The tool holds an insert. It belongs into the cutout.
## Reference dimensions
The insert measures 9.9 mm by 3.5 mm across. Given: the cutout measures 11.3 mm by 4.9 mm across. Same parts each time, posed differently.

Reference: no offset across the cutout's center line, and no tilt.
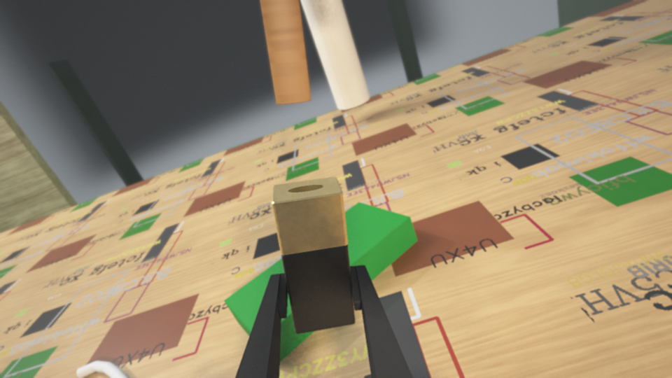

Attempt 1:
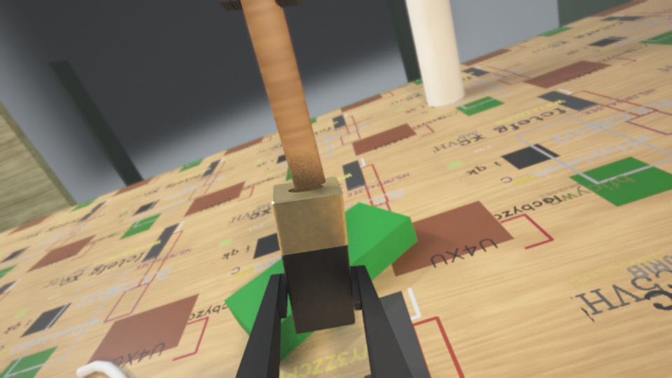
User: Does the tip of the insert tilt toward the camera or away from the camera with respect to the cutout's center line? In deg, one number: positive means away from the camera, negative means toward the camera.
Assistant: 1
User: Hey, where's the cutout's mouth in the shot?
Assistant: [306, 188]

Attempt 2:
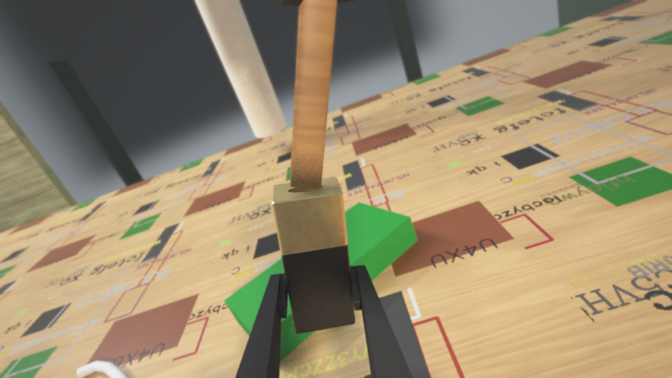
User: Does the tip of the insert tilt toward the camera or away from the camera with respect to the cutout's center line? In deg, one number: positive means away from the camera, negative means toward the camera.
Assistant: -1
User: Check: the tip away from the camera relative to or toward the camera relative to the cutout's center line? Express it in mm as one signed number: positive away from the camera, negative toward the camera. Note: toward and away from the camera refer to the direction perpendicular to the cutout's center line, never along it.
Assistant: -0.6
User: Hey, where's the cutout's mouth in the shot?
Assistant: [306, 188]

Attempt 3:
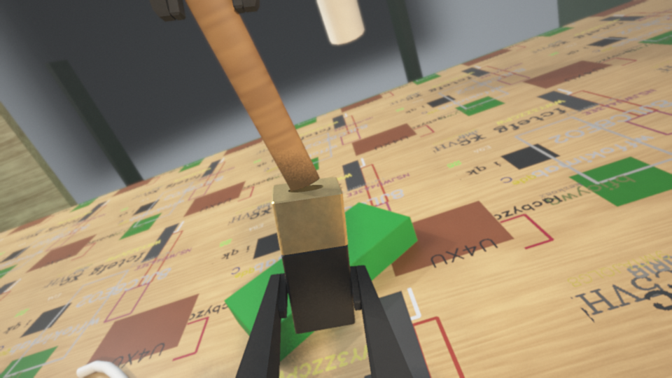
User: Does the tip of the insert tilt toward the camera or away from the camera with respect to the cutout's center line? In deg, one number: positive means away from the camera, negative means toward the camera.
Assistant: 7
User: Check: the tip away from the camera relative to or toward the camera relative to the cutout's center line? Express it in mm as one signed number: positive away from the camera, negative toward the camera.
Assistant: -0.4
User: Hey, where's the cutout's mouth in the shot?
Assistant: [306, 188]

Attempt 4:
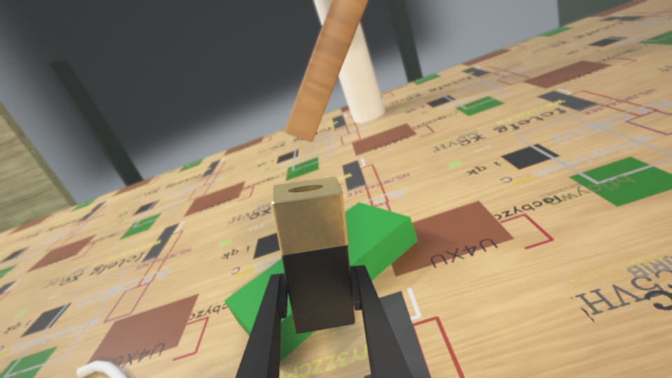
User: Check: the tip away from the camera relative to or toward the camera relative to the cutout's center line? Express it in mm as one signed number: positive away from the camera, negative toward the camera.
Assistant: 13.2
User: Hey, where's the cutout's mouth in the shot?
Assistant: [306, 188]

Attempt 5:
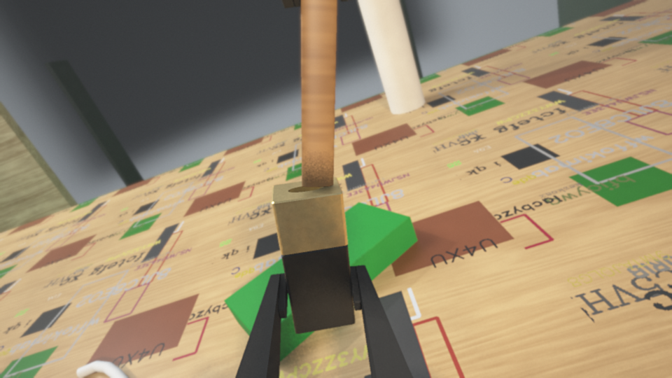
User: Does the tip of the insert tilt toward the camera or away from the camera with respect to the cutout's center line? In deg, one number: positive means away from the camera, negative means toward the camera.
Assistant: -6
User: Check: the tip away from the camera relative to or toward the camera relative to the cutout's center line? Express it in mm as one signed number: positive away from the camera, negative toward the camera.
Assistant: -1.0
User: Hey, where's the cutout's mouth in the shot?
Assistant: [306, 188]

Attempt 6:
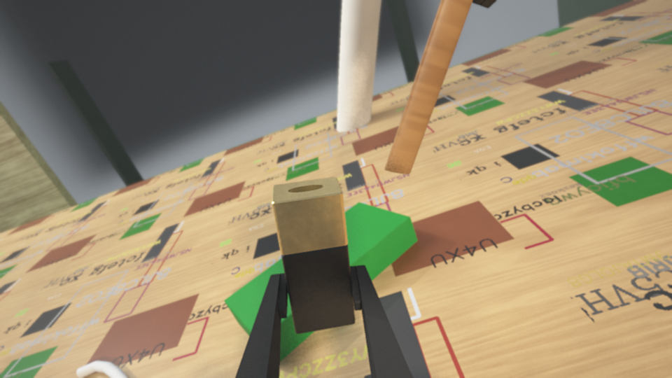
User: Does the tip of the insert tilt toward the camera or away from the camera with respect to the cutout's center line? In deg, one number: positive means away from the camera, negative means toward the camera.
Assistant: -4
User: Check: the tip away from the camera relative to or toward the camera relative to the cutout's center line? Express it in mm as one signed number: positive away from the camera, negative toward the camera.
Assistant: 2.9
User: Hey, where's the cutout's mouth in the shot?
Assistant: [306, 188]

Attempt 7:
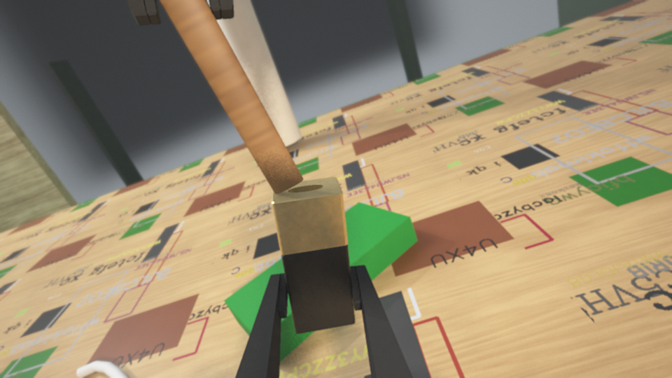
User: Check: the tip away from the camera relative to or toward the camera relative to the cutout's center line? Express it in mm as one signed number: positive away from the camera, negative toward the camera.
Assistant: -0.9
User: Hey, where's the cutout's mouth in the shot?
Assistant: [306, 188]
